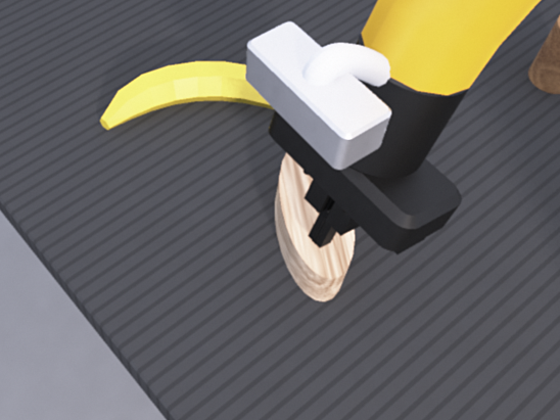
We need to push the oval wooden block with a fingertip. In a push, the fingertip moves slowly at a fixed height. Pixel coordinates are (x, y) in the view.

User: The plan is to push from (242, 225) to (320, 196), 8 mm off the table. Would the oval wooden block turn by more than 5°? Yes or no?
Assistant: Yes
